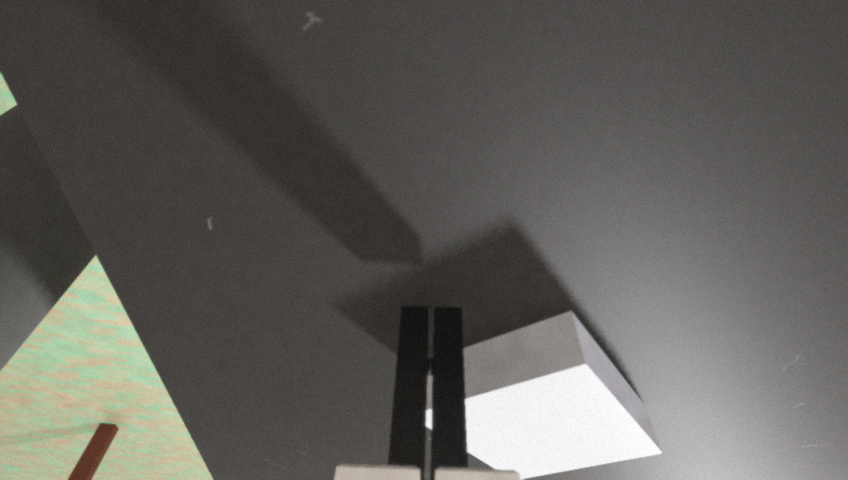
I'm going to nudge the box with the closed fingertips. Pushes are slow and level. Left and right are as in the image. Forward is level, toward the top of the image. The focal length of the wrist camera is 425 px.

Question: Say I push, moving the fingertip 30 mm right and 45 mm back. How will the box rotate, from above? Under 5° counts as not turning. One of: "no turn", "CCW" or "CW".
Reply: no turn

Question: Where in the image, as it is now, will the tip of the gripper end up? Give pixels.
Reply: (506, 386)
